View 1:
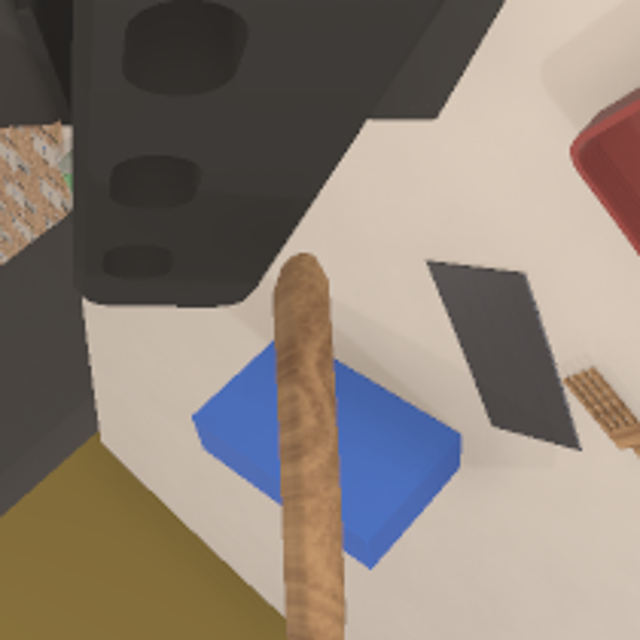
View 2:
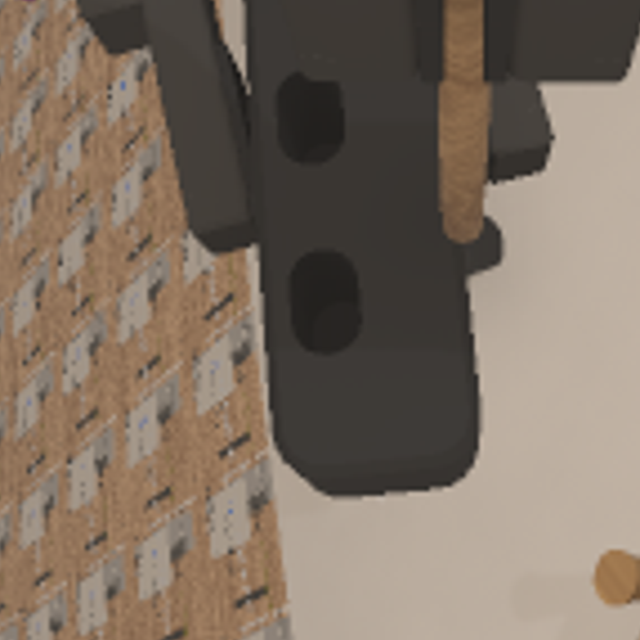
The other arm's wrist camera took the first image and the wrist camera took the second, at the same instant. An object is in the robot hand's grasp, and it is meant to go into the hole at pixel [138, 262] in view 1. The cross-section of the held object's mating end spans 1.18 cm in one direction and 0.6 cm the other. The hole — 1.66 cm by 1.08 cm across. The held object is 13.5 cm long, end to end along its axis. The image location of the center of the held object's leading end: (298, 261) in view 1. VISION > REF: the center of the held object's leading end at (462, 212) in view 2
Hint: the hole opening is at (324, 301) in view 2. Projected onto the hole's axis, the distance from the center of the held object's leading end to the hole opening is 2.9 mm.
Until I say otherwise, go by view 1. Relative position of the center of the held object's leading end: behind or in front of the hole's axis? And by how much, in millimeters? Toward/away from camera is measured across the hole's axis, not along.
In front, 7 mm

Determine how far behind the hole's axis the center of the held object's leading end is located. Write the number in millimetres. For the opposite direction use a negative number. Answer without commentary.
-7

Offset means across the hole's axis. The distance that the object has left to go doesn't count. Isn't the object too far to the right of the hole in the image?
Yes
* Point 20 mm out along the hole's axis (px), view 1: (138, 392)
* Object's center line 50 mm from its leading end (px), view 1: (314, 616)
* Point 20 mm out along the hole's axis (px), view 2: (310, 267)
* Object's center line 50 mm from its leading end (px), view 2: (463, 84)
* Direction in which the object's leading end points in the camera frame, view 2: [0.02, 0.19, 0.98]
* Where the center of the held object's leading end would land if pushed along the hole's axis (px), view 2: (462, 217)
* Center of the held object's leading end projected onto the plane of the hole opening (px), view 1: (297, 242)
